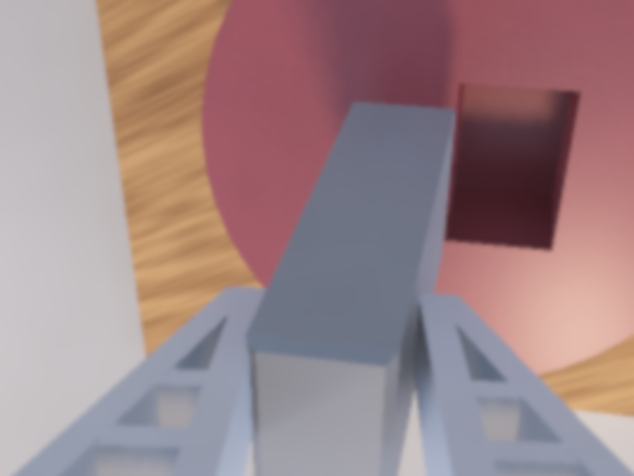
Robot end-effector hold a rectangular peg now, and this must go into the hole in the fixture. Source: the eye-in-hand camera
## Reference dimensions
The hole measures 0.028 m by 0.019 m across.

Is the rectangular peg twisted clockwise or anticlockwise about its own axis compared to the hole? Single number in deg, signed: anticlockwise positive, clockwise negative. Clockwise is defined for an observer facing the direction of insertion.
0

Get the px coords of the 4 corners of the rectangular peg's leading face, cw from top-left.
(362, 107), (447, 113), (435, 243), (358, 236)

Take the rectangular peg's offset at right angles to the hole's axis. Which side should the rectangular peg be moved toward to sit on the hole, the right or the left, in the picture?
right

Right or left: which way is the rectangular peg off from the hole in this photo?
It's off to the left.

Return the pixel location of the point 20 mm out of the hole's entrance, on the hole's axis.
(502, 226)

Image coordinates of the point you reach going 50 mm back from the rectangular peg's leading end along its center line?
(346, 353)

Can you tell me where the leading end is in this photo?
(400, 178)

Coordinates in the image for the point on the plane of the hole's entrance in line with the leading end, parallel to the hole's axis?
(407, 154)

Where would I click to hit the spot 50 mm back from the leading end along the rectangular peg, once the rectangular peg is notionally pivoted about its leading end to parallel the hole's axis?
(346, 353)
